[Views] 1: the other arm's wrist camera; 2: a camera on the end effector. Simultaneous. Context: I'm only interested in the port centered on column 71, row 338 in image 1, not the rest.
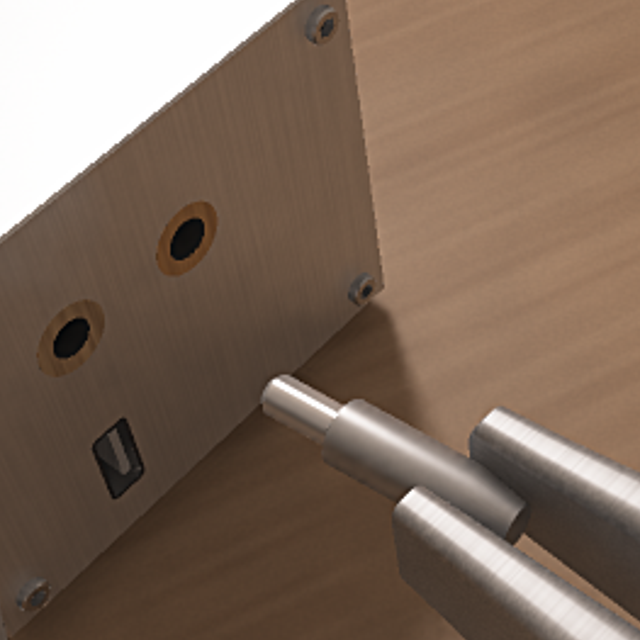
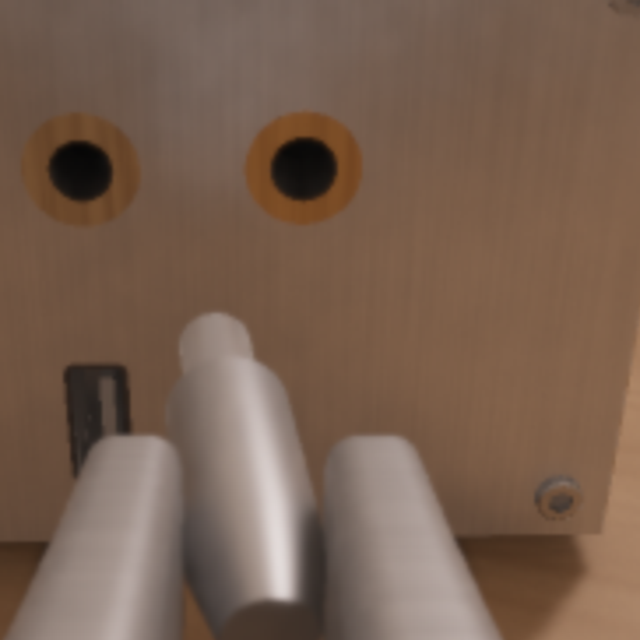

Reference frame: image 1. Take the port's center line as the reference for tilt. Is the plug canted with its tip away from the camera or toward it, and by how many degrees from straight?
Tip toward the camera, 2°
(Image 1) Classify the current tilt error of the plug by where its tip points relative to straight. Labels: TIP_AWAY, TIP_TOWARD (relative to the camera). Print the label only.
TIP_TOWARD
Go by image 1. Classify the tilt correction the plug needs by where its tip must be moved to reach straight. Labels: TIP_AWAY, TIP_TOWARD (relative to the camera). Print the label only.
TIP_AWAY
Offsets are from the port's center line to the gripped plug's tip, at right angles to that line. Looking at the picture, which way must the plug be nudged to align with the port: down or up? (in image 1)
Down
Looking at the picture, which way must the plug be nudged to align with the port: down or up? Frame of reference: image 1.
Down
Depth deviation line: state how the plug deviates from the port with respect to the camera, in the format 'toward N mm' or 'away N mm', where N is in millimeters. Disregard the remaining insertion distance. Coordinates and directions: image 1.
away 10.0 mm
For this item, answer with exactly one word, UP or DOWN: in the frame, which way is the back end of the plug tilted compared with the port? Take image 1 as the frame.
UP
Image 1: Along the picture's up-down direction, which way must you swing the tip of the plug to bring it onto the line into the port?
Upward
